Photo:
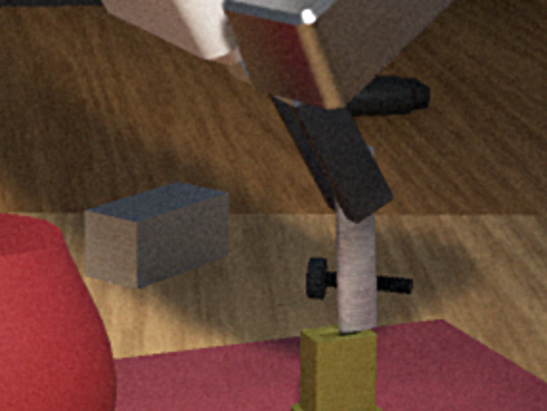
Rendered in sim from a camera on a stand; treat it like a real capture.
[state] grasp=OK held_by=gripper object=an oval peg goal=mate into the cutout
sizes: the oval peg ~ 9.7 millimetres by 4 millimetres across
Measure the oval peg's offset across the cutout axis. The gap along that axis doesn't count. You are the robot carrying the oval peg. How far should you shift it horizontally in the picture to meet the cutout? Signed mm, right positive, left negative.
-4 mm

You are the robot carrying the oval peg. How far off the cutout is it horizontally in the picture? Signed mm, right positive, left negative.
+4 mm

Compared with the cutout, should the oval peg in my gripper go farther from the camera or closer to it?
It should go closer to the camera.

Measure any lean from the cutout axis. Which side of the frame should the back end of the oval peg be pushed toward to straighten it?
Right

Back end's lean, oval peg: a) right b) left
b
